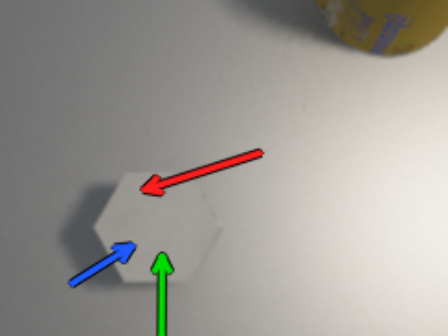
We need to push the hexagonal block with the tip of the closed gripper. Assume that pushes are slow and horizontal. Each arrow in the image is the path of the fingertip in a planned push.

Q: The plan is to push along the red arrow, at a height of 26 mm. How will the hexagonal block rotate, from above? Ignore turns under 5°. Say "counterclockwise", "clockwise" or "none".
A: counterclockwise

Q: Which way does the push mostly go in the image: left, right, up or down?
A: left
